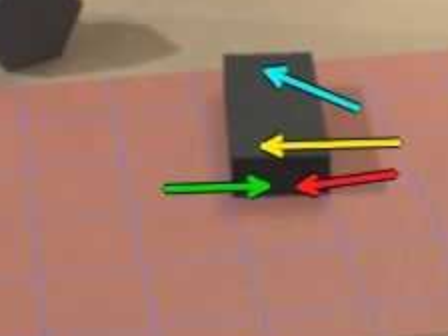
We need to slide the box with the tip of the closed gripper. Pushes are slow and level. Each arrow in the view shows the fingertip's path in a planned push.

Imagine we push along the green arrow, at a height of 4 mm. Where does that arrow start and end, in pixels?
From [166, 189] to [266, 185]

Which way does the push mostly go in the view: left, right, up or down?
right

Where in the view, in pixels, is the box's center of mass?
[273, 121]

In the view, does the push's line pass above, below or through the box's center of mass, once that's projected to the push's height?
Below it

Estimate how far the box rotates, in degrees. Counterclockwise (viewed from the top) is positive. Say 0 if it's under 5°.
22
